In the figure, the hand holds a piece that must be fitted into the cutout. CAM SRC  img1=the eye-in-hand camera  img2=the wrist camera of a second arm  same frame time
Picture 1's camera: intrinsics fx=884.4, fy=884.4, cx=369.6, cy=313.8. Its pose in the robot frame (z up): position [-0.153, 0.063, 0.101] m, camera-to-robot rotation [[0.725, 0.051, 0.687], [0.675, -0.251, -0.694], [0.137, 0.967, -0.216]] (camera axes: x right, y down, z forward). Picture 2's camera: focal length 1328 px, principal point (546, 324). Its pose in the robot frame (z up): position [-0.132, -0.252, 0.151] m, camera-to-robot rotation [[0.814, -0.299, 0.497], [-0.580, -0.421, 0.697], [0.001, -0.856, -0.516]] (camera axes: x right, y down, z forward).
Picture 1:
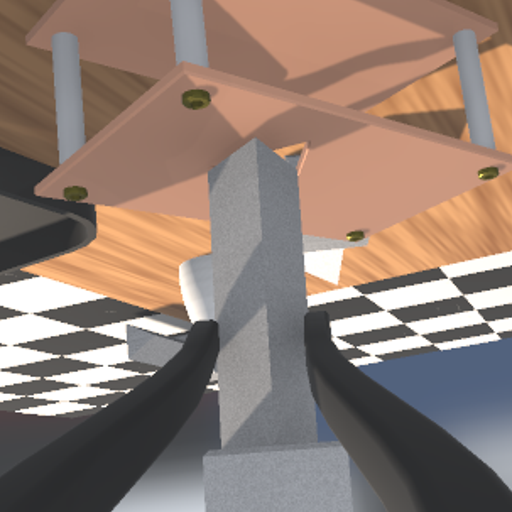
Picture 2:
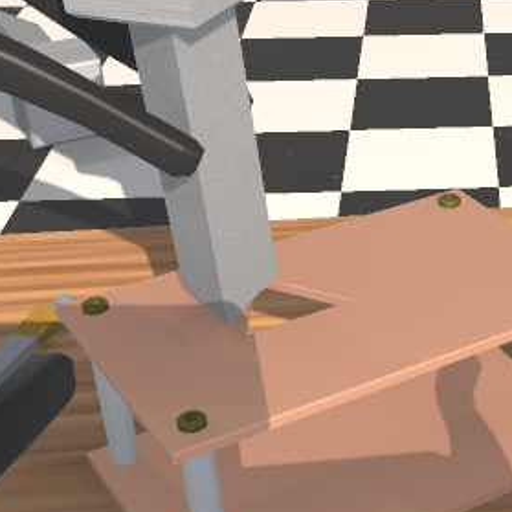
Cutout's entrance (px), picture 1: (271, 165)
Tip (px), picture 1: (253, 160)
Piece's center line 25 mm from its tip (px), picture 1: (262, 292)
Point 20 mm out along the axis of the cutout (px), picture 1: (283, 264)
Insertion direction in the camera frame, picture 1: [-0.14, -0.97, 0.22]
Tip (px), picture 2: (229, 293)
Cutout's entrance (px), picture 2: (283, 303)
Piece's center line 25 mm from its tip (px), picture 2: (205, 164)
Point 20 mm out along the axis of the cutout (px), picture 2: (271, 200)
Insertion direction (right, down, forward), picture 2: [0.00, 0.86, 0.52]
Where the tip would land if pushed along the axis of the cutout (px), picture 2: (231, 305)
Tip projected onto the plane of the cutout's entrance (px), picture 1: (252, 148)
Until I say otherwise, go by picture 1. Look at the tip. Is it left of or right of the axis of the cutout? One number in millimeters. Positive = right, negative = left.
-3.2
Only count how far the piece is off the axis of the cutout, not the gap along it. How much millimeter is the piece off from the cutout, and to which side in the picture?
3.2 mm to the left
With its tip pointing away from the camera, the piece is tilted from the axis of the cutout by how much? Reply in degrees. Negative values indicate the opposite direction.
1
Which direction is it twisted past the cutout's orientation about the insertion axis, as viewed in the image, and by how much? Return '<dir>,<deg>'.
counterclockwise,34
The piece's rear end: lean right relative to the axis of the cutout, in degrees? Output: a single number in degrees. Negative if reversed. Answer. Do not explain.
-3
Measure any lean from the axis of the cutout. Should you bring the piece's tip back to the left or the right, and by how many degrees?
The left, 3°
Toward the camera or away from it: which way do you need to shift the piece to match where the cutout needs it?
Away
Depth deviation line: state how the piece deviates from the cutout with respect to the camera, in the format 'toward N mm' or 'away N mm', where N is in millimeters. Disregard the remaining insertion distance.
toward 8.5 mm
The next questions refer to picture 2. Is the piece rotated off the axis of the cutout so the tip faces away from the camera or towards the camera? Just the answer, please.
Away
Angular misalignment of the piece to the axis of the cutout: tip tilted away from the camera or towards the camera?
Away
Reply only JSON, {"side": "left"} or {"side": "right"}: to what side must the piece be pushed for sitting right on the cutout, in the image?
{"side": "right"}
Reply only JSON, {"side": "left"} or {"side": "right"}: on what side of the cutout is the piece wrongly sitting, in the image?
{"side": "left"}
